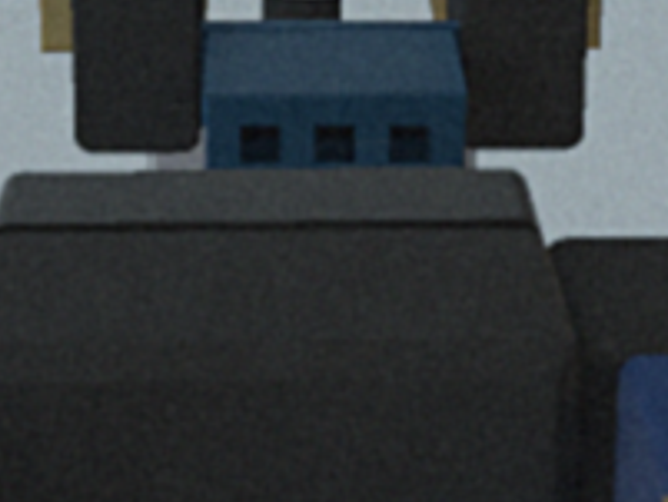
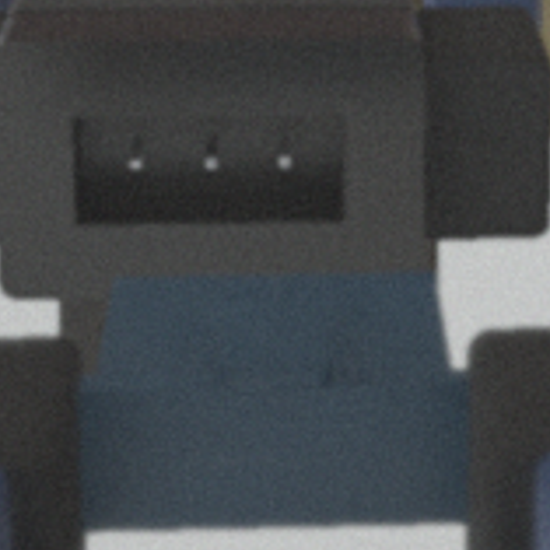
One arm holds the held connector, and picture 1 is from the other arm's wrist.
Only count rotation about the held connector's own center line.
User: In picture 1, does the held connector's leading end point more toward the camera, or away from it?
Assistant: Toward
